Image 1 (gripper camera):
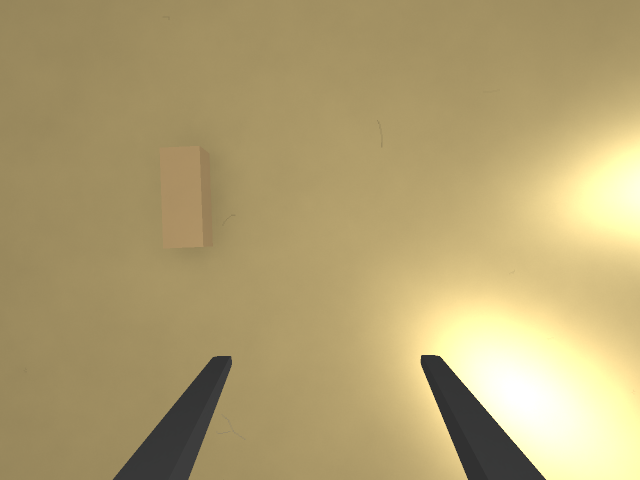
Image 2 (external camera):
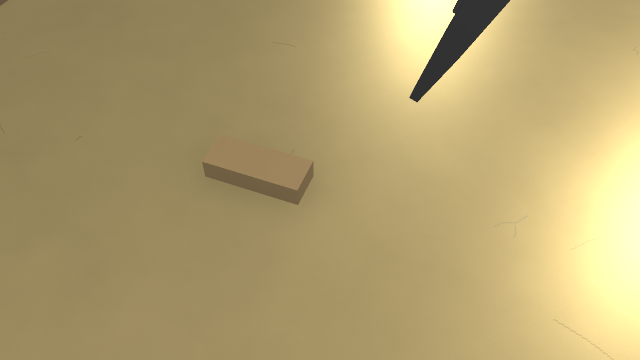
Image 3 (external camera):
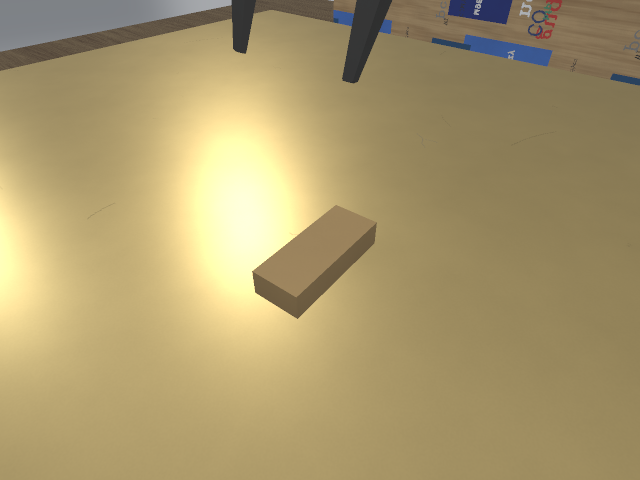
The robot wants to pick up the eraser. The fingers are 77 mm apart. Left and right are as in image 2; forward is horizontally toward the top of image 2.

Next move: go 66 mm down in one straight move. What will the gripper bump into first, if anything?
The table
